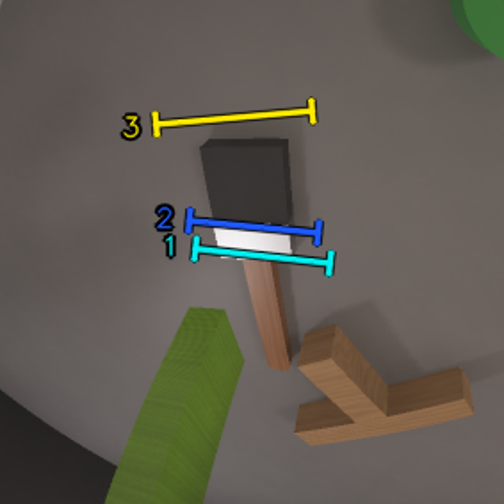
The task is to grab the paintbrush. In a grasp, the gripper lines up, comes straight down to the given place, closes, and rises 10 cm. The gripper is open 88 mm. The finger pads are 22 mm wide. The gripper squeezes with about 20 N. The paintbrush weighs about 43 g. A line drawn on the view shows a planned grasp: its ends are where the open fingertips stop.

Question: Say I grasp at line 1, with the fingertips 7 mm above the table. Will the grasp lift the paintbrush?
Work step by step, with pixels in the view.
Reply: Open fingertips: (195, 248) and (329, 263)
Way in: clear.
The fingers overlap it by 6 mm from their tips.
Width at the pads: 45 mm
Once gripped, the pads press on it head-on.
Weight: about 43 g
Center of mass: (258, 254), 2 mm horizontally from the middle of where it's gripped
The pads can hold that.
Answer: Yes
